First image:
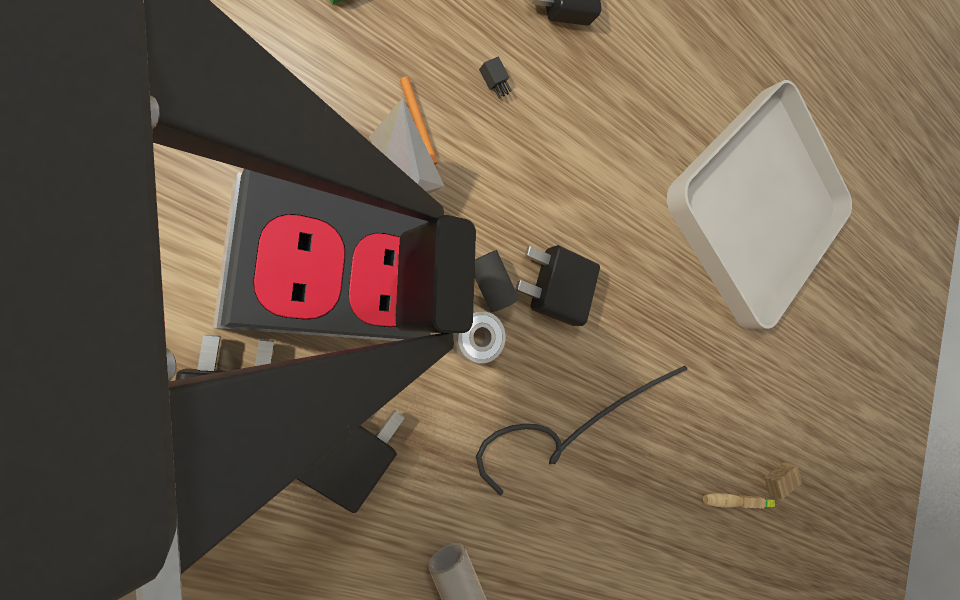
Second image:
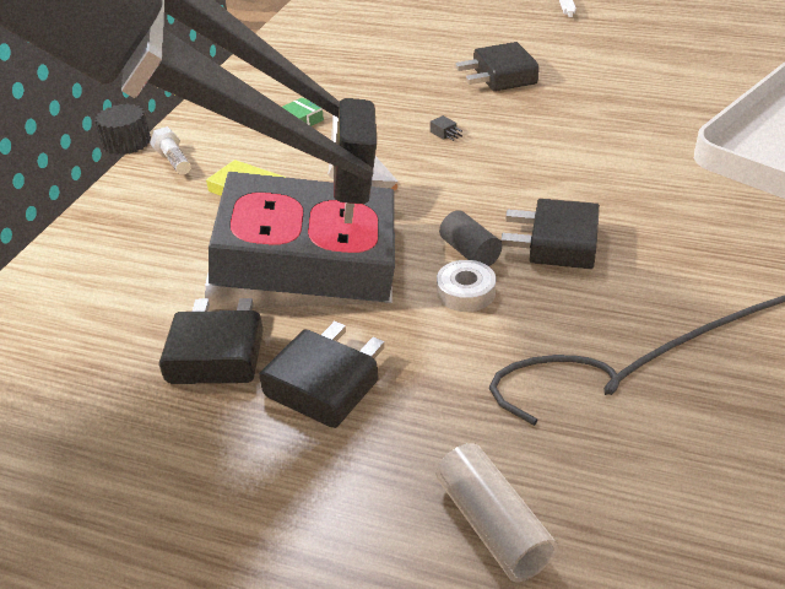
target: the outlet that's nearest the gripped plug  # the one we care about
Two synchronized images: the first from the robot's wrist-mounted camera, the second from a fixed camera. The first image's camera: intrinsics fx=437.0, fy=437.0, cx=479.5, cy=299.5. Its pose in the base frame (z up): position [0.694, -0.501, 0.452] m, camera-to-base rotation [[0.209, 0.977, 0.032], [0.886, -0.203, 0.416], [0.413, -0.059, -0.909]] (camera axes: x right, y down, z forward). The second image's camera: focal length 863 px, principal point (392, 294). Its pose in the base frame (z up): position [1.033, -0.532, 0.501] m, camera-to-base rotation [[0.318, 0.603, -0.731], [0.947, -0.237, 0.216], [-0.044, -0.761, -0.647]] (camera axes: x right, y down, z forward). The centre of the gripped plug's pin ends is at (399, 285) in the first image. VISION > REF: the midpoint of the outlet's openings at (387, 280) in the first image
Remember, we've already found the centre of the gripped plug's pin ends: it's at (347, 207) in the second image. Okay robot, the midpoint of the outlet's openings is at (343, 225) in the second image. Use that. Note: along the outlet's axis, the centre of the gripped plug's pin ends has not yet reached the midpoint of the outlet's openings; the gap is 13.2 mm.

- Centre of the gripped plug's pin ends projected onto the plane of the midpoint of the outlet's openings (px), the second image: (345, 229)
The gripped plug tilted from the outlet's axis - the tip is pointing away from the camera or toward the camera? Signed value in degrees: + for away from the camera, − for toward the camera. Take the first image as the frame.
0
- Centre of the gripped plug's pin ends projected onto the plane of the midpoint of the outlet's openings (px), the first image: (388, 287)
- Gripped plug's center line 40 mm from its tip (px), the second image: (356, 136)
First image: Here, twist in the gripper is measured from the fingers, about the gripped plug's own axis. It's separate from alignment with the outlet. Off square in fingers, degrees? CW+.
+8°
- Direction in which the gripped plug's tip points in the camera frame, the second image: [-0.13, 0.77, 0.63]
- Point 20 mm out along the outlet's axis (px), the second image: (347, 192)
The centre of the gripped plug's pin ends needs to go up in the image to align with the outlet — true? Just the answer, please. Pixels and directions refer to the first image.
Yes
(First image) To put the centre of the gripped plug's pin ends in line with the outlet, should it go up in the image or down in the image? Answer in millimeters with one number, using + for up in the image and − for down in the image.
3.3
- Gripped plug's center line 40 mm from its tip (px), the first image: (443, 276)
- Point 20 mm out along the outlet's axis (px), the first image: (405, 276)
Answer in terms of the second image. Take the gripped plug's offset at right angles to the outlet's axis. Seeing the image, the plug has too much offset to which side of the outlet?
The right
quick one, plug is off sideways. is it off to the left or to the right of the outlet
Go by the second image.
to the right
